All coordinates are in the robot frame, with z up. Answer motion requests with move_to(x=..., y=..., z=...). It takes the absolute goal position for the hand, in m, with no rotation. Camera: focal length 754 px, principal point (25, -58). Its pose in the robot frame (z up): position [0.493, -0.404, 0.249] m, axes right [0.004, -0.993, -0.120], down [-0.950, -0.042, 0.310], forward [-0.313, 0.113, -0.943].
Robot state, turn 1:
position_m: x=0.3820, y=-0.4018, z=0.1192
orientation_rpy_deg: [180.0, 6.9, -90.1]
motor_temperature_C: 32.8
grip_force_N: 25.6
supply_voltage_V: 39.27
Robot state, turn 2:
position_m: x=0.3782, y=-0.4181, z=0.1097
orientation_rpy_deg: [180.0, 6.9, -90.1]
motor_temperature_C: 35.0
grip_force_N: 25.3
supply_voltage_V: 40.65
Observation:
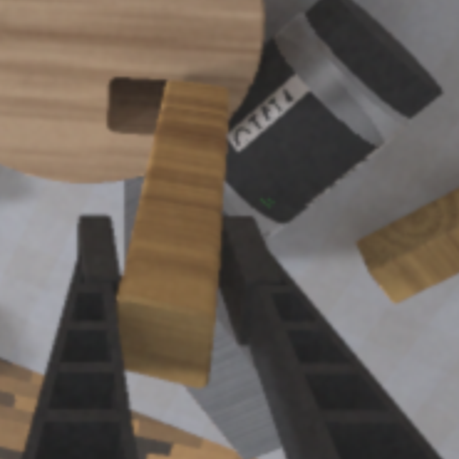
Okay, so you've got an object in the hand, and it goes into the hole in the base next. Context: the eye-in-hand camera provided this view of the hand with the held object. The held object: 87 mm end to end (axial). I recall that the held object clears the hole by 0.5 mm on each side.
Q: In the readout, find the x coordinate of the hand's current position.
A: 0.3782 m
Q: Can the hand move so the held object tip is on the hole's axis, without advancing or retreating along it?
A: move_to(x=0.3761, y=-0.4021, z=0.1097)
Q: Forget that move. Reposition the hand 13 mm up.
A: move_to(x=0.3782, y=-0.4181, z=0.1227)
